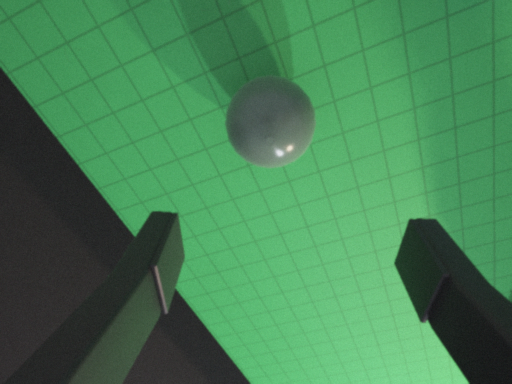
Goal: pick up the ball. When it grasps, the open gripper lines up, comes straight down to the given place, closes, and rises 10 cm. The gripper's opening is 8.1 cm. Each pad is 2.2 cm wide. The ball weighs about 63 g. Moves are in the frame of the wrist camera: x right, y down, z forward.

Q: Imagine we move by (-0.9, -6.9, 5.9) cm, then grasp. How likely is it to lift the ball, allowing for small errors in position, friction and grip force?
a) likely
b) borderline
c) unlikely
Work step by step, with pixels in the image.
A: Open fingertips: (190, 98) and (335, 100)
Their height above the table: 5.1 cm
Way in: clear.
The fingers overlap it by 0.6 cm from their tips.
They meet a corner or a slope.
That's too steep for friction to hold.
Answer: c

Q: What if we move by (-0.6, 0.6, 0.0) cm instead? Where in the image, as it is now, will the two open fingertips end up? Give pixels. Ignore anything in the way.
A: (164, 251) and (383, 257)

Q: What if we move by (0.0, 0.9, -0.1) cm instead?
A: (181, 258) and (401, 265)
